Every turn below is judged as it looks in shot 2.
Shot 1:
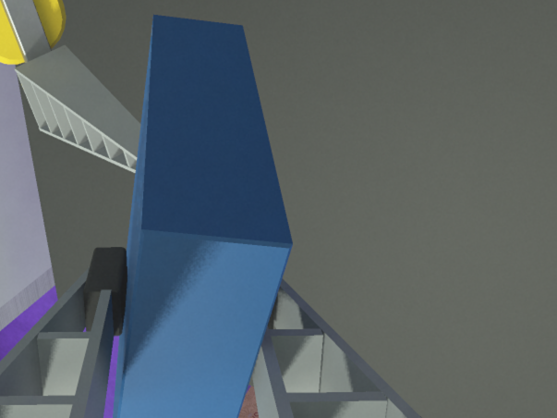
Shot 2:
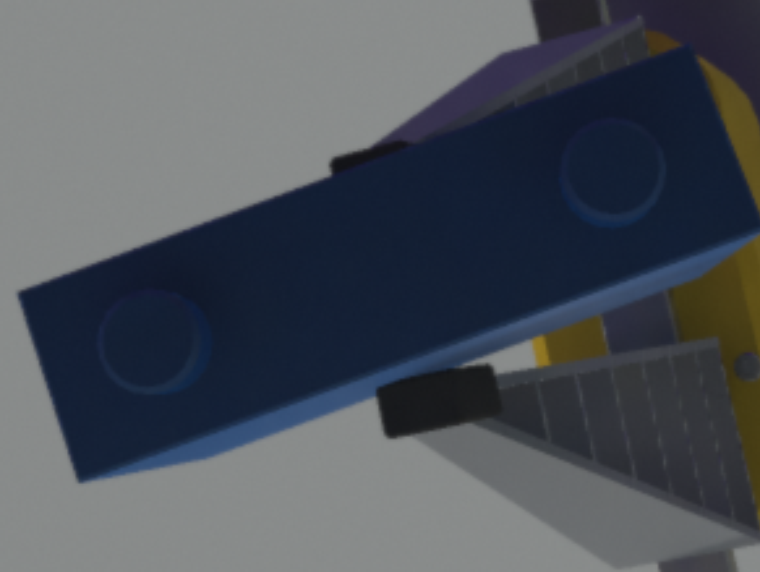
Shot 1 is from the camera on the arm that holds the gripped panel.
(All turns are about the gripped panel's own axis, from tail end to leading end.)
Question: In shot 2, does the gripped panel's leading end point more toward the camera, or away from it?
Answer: toward

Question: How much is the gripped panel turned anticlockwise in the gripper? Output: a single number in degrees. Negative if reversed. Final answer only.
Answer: 8
